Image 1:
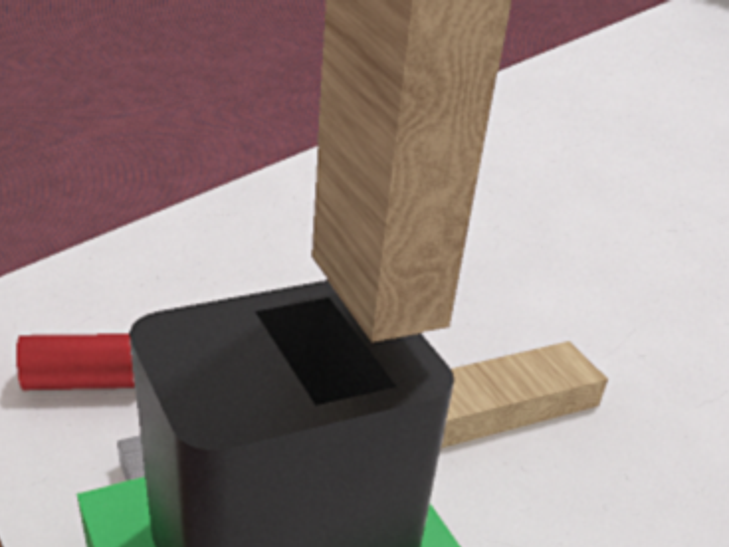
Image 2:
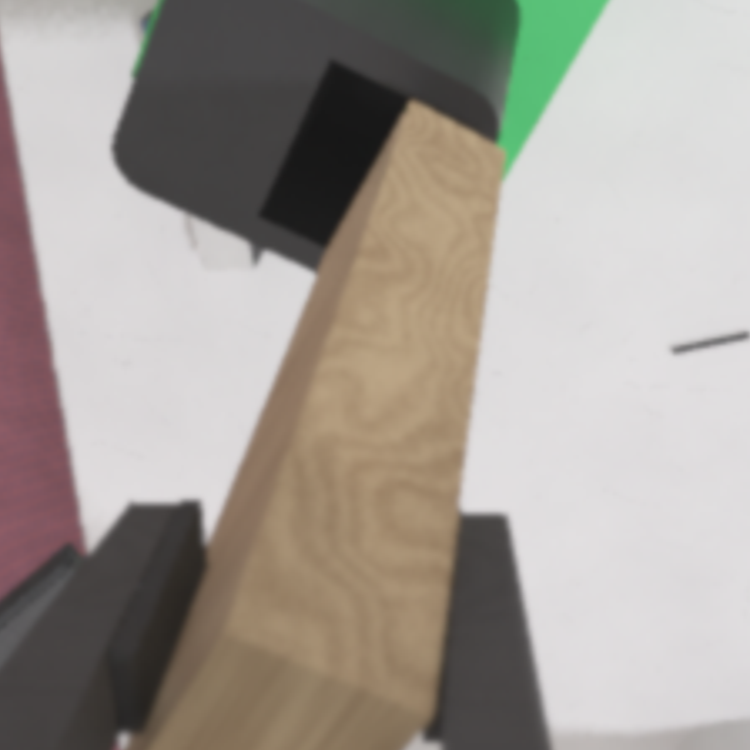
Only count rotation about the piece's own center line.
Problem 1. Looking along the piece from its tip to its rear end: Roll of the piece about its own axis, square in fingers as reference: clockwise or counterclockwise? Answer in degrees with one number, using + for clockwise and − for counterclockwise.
-28

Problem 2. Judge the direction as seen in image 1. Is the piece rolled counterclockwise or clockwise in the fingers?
clockwise
